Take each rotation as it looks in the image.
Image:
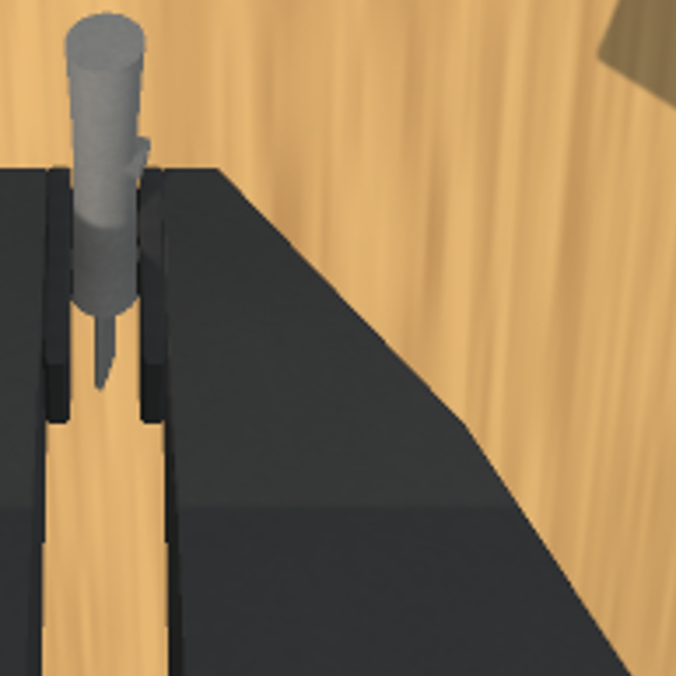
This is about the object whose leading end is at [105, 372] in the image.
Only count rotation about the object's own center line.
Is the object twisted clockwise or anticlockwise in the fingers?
clockwise
